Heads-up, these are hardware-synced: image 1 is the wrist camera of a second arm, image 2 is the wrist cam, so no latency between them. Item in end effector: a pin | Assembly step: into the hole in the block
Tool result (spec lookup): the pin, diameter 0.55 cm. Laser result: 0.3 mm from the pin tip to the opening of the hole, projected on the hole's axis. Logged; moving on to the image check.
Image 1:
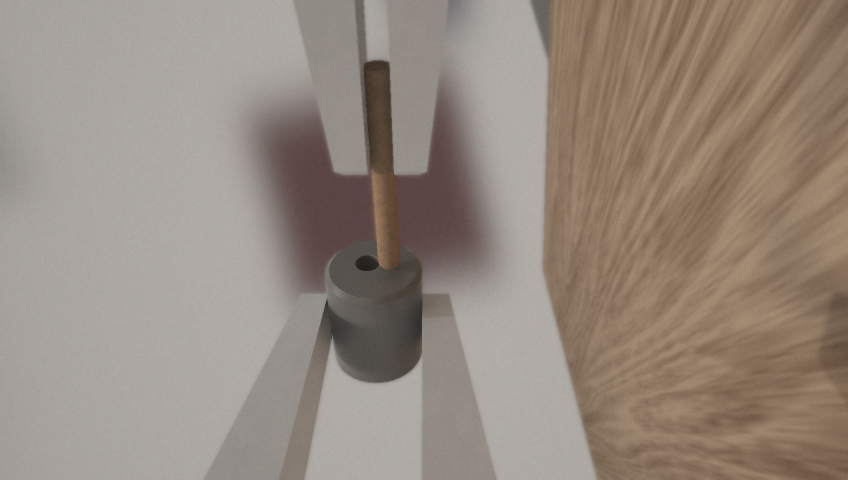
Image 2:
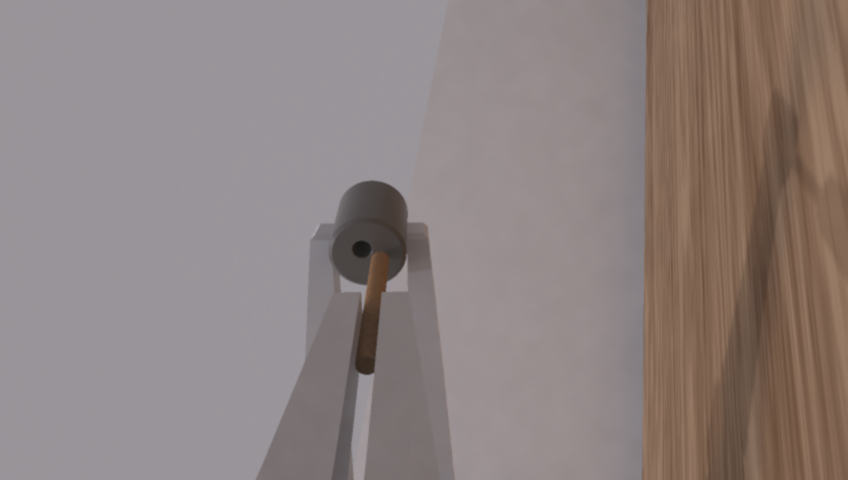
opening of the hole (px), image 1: (367, 262)
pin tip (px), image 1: (389, 267)
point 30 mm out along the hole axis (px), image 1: (360, 159)
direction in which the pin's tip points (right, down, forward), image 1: [0.01, 0.78, 0.62]
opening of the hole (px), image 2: (362, 249)
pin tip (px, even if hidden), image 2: (380, 255)
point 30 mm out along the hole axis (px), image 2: (353, 304)
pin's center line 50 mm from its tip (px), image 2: (367, 359)
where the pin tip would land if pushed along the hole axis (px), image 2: (380, 255)
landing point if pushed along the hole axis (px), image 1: (389, 268)
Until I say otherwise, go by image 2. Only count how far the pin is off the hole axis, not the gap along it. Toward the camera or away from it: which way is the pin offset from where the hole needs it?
Away
